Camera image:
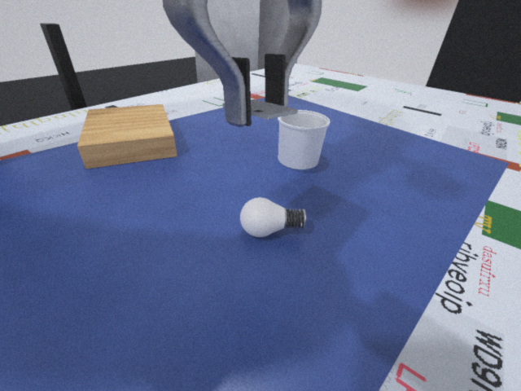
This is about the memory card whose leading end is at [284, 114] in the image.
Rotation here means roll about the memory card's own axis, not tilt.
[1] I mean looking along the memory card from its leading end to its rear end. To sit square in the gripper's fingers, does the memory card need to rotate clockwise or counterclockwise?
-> Counterclockwise

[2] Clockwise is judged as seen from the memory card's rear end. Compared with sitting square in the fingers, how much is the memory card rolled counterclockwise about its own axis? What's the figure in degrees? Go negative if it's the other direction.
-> 4
